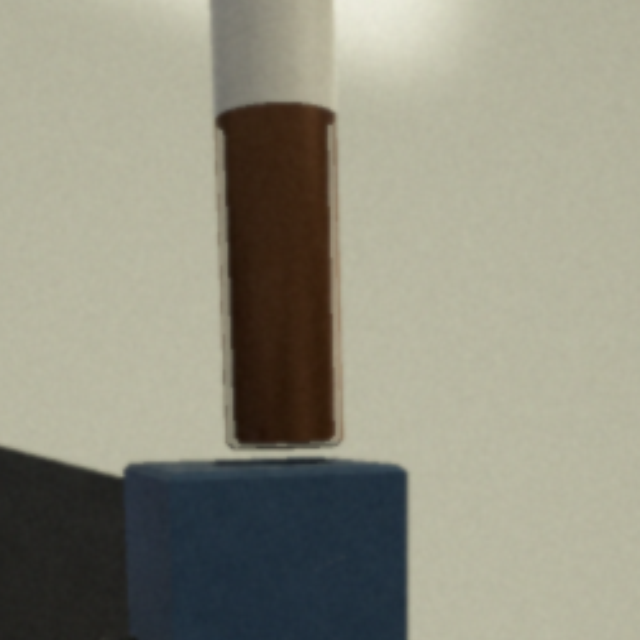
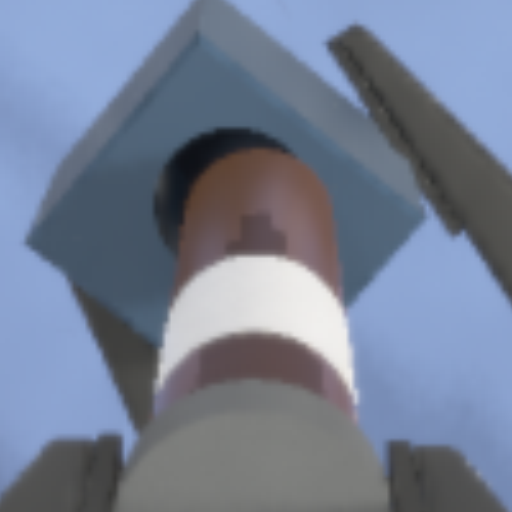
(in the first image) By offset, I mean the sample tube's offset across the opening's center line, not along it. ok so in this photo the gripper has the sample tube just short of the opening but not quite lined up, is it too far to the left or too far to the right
too far to the right
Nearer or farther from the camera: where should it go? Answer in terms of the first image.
farther
